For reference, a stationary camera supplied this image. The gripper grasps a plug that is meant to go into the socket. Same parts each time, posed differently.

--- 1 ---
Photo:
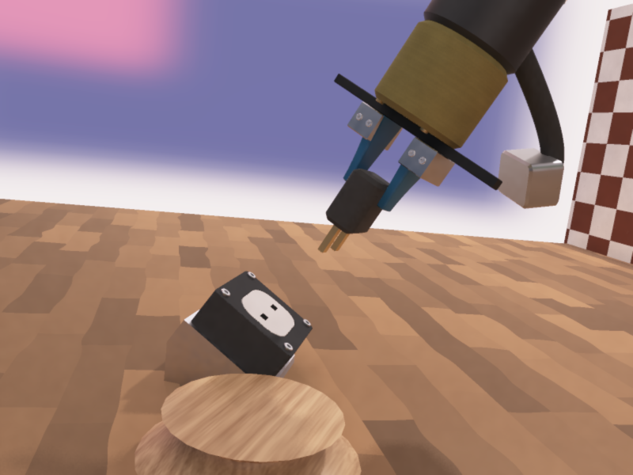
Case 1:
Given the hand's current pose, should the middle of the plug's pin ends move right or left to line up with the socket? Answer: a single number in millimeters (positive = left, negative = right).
+4
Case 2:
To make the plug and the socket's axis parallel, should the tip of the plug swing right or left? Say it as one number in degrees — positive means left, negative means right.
+5.5
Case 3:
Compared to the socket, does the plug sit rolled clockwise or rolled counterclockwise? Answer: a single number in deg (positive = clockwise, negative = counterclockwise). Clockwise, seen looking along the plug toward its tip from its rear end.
+12.0
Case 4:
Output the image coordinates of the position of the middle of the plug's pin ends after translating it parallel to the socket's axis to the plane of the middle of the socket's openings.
[276, 312]

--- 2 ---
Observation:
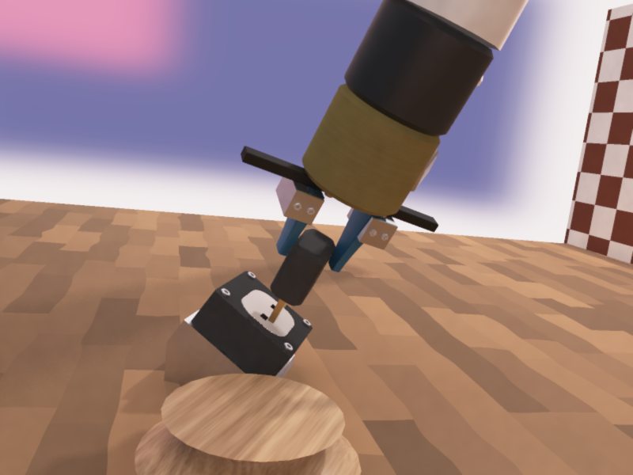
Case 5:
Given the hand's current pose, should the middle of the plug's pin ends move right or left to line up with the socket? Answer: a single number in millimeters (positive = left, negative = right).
+4
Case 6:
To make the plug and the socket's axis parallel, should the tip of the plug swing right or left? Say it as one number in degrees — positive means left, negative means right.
+8.8
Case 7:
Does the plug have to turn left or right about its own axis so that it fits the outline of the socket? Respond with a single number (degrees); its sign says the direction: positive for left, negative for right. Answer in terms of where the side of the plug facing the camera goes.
+3.4
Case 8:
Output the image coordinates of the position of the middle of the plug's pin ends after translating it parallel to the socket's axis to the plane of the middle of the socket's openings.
[272, 318]

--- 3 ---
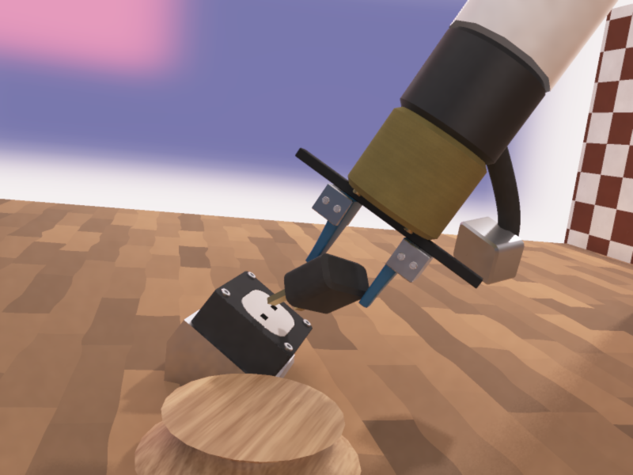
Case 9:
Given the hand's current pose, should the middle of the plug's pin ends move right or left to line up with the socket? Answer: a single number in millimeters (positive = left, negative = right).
+4
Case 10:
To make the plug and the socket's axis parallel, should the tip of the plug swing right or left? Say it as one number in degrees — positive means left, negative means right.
-17.9
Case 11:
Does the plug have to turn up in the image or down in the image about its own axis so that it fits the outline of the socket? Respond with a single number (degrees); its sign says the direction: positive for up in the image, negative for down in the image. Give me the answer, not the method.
-39.1
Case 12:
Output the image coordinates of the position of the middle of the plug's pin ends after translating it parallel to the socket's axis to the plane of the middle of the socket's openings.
[271, 319]

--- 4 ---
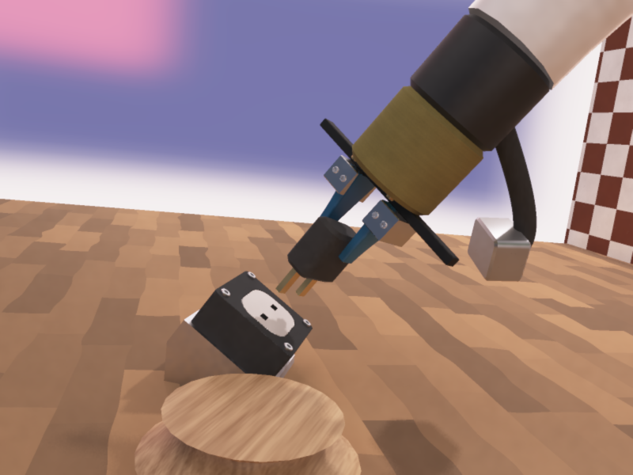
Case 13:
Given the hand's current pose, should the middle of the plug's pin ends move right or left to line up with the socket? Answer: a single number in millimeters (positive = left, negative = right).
+2
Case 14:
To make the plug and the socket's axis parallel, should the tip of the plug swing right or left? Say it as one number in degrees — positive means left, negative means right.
-0.6
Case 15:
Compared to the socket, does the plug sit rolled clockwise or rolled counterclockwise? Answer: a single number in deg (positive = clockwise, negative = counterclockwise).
+26.8
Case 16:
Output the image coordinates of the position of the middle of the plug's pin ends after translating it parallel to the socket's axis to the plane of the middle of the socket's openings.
[274, 312]

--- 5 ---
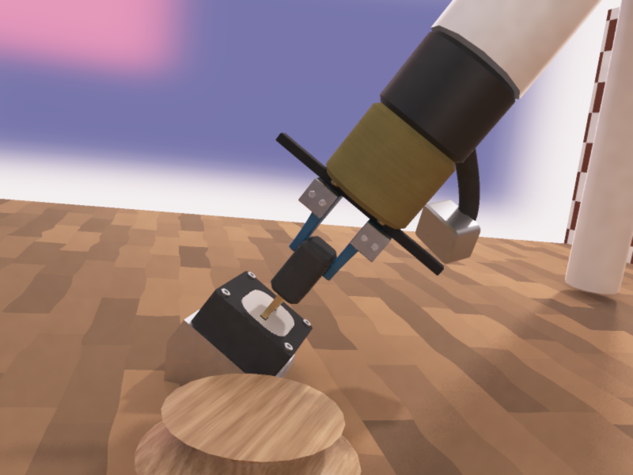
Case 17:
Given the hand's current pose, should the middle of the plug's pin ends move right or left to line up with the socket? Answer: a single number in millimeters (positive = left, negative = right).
0
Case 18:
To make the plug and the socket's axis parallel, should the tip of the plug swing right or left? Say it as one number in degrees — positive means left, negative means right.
0.0
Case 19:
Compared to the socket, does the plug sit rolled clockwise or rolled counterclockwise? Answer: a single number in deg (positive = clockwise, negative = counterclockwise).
0.0
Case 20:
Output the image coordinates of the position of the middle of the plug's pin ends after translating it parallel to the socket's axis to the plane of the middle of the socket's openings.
[269, 311]

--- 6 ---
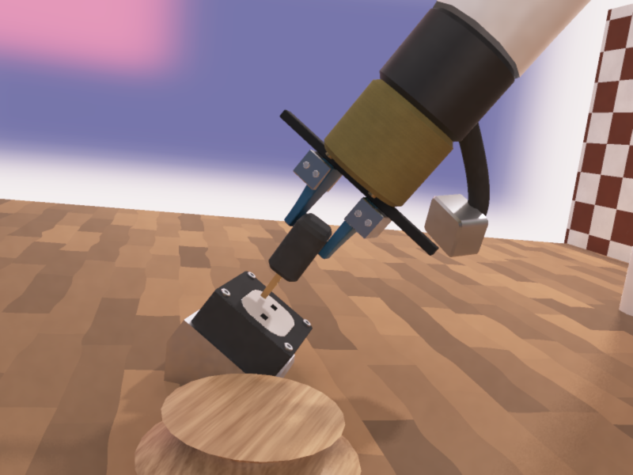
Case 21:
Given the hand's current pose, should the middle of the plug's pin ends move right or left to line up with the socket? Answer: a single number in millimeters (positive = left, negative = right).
-9
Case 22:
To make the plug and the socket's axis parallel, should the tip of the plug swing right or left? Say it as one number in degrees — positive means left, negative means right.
+2.4
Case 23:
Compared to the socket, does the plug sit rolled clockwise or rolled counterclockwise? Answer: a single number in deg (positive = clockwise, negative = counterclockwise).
-4.1
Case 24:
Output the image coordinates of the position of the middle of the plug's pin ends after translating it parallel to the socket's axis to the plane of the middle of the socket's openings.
[259, 301]

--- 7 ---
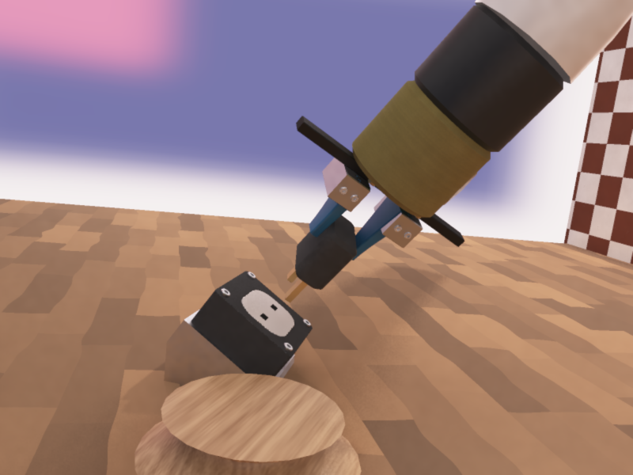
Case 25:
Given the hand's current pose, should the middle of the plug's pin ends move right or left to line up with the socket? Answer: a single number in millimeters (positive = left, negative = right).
0
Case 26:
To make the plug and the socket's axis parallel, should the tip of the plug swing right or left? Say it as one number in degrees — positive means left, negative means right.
-3.7
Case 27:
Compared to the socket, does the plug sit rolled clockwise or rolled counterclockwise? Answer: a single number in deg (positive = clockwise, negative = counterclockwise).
-21.4
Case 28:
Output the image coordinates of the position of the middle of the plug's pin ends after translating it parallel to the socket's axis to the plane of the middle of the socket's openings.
[269, 311]

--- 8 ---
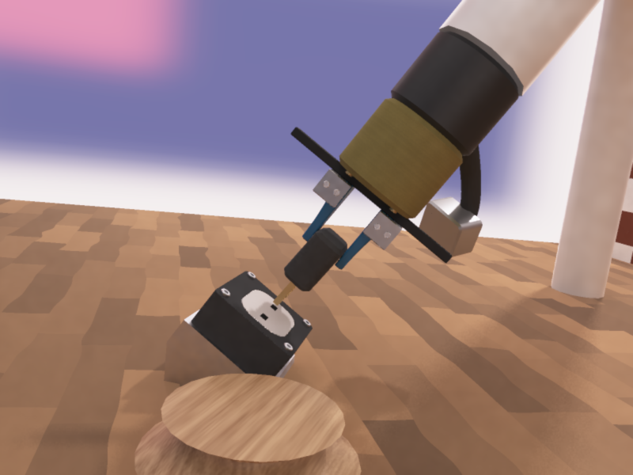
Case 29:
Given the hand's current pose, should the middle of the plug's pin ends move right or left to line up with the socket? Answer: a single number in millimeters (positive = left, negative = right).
0
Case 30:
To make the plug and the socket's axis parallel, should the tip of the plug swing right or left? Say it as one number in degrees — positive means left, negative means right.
-2.2
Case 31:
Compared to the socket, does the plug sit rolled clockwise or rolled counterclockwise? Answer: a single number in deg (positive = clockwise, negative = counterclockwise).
0.0
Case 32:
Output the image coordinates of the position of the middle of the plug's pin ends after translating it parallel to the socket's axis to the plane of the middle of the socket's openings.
[274, 306]
